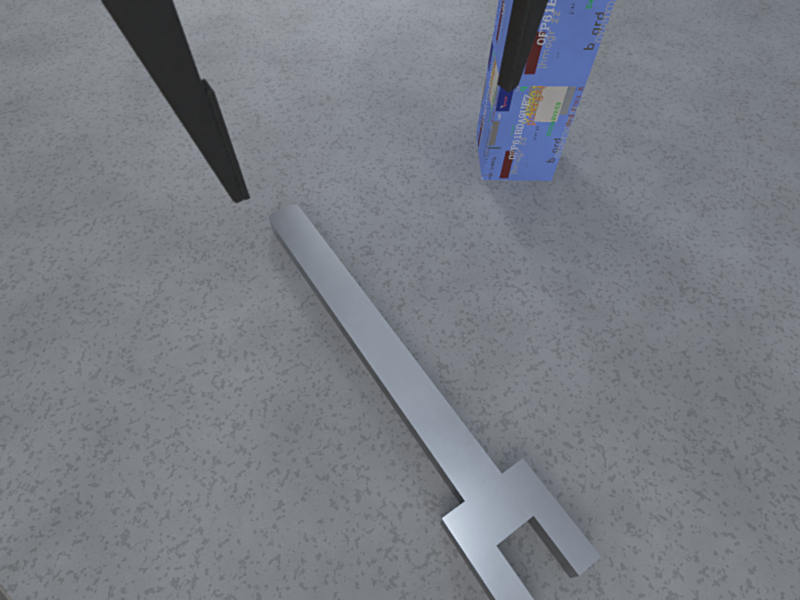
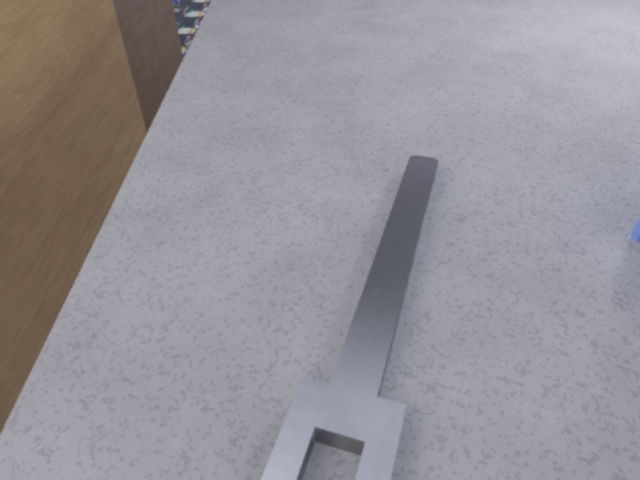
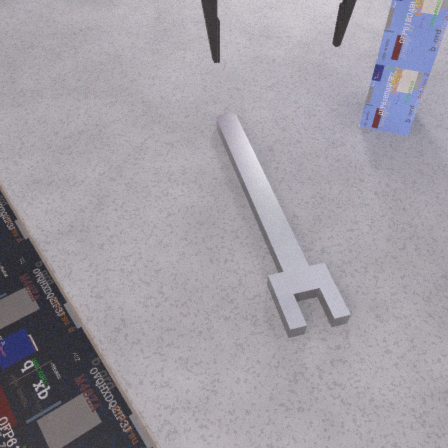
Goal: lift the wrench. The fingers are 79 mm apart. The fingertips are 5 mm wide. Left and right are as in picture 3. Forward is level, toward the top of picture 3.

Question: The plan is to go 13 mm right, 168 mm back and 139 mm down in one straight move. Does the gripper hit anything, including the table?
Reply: No.
